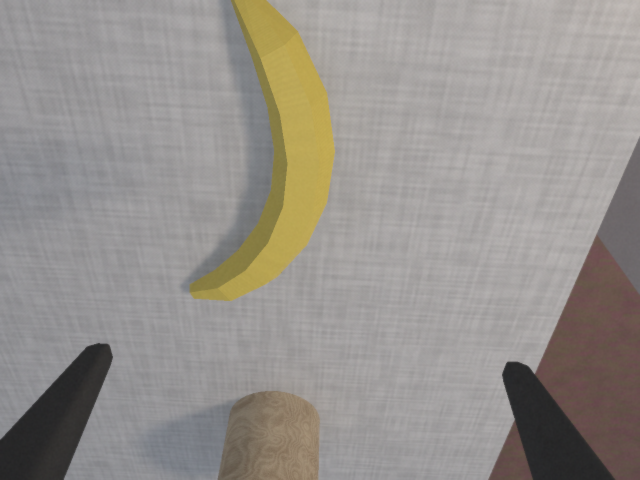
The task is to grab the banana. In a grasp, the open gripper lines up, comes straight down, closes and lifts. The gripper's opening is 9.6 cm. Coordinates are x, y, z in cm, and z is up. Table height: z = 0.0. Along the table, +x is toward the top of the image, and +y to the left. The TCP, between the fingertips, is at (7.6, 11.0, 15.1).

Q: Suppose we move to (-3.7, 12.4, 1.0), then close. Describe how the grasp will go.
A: A finger hits the banana on the way in.
